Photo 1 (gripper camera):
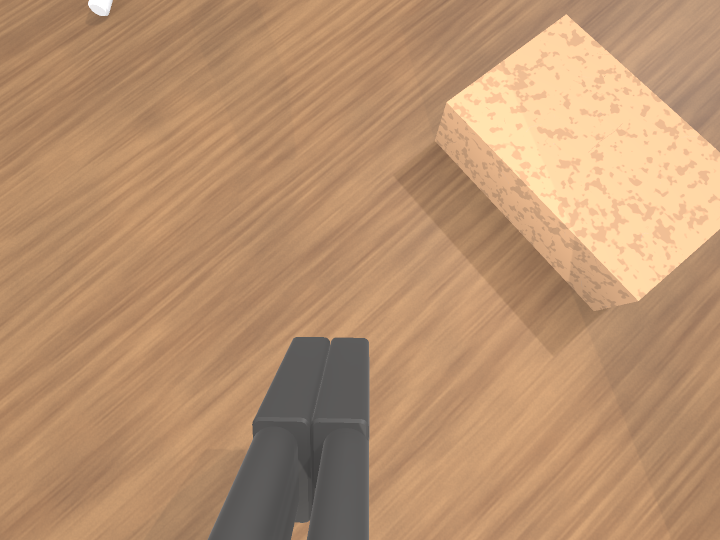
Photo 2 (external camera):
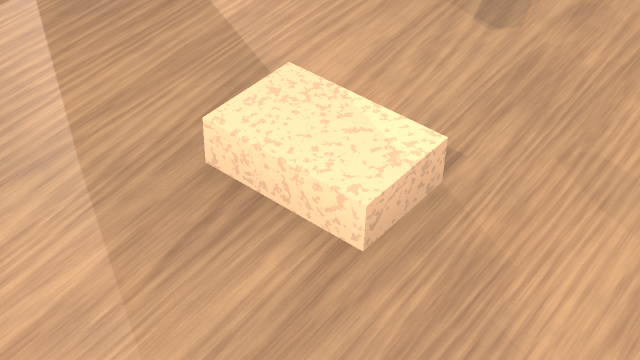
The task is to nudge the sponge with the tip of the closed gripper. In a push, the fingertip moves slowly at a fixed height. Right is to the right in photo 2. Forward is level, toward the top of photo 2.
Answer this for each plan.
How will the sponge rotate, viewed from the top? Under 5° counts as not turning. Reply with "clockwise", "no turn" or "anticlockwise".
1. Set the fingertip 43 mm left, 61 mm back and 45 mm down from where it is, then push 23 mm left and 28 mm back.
no turn
